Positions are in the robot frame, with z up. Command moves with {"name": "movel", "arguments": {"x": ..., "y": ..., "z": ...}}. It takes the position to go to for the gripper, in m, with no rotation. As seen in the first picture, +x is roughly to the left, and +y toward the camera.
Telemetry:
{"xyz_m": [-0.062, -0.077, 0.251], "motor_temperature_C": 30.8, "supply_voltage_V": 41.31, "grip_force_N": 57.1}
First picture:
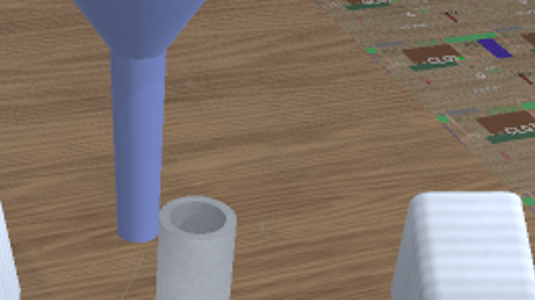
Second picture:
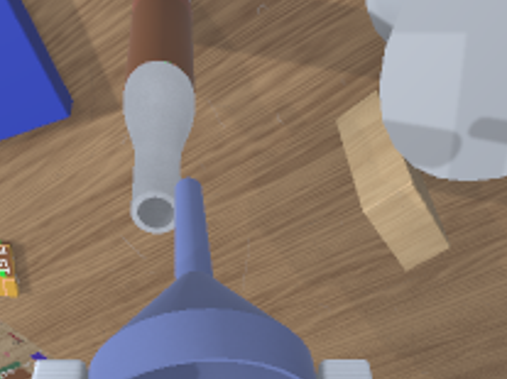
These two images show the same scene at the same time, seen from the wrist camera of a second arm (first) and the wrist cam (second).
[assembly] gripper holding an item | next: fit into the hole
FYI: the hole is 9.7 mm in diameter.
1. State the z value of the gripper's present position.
0.251 m

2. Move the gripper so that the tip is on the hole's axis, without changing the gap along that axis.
{"name": "movel", "arguments": {"x": -0.073, "y": -0.082, "z": 0.251}}
